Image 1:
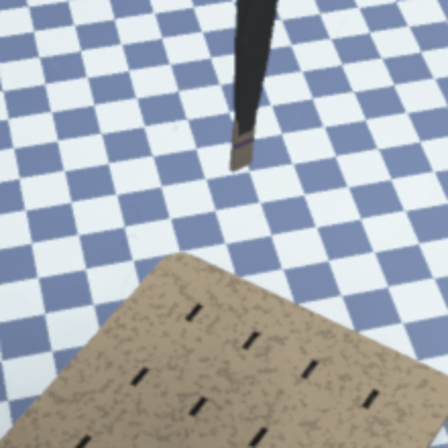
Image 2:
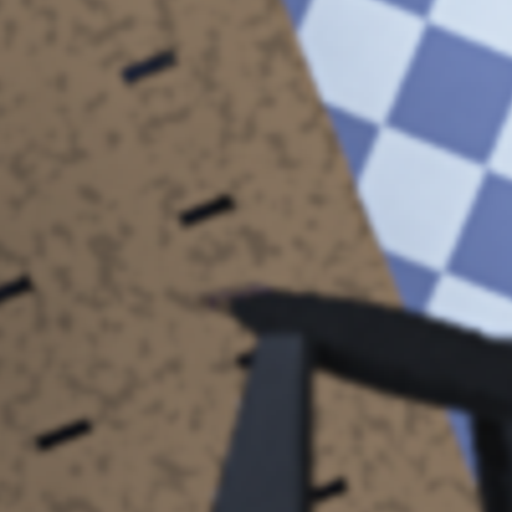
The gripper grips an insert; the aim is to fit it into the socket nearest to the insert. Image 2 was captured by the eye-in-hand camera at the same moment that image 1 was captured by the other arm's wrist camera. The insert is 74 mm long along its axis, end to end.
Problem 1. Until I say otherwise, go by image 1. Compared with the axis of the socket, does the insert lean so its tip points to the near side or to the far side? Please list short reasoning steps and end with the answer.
If it were straight, the insert would be seen about 47° from end-on
It's seen about 58° from end-on
Its back end leans 58 - 47 = 11° to the far side, so its tip points to the near side
Final answer: near side
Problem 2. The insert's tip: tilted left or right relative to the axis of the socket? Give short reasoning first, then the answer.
Tip at (240, 167)
30 mm back along its center line: (256, 11)
If it were straight, that would be at (235, 28)
The difference has a component of 21.8 px right
At about 6.04 px/mm, that's 21.8 / 6.04 = 3.6 mm
Its back end leans asin(3.6 / 30) = 7° that way, so its tip points left
Final answer: left
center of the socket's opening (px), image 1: (250, 340)
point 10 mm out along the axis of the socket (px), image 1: (250, 311)
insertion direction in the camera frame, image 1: [-0.01, 0.53, 0.85]
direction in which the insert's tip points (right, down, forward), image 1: [-0.12, 0.67, 0.73]
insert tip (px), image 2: (226, 293)
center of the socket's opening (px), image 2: (206, 210)
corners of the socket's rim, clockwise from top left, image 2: (176, 213), (230, 192), (236, 208), (183, 229)
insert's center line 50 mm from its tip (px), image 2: (428, 361)
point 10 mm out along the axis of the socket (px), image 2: (212, 225)
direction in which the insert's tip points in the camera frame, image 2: [-0.28, 0.01, 0.96]
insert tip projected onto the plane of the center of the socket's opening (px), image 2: (196, 204)
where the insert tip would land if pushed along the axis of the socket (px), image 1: (245, 340)
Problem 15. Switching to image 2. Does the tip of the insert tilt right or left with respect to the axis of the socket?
left
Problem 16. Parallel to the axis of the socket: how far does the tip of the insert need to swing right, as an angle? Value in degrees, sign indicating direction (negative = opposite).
12
